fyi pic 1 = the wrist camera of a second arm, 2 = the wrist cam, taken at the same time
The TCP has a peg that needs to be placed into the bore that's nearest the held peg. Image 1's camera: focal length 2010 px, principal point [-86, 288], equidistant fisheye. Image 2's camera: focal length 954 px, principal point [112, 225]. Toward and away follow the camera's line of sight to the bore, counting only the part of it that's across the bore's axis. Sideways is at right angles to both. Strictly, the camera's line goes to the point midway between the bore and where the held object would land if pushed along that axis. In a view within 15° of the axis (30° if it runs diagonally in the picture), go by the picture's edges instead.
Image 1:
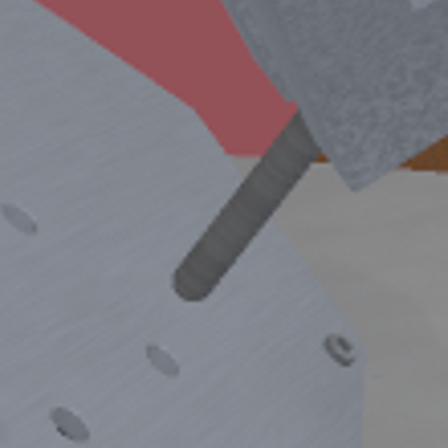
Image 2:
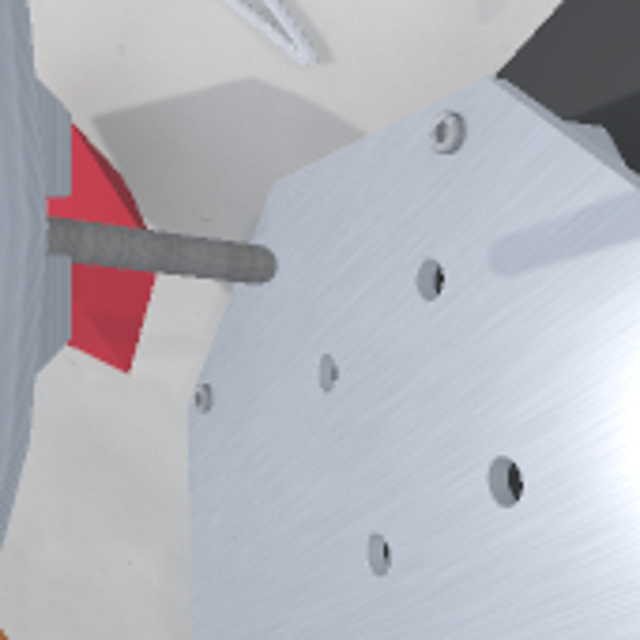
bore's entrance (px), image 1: [71, 423]
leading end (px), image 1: [182, 294]
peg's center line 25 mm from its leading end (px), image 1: [293, 151]
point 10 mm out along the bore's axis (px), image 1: [116, 372]
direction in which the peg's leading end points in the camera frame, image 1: [-0.44, 0.66, 0.61]
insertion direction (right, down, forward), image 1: [-0.52, 0.67, 0.53]
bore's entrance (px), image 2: [428, 279]
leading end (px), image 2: [273, 267]
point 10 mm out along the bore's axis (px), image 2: [367, 274]
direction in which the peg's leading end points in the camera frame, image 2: [0.89, 0.12, 0.44]
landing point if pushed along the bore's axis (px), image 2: [429, 278]
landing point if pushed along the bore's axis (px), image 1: [70, 424]
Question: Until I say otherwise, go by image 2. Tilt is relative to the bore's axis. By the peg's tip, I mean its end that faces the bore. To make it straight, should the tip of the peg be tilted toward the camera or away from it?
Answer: The tip should be tilted 6° toward the camera.
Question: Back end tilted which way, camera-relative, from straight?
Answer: Toward the camera.
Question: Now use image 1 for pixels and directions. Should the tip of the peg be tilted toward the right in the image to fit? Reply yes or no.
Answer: no
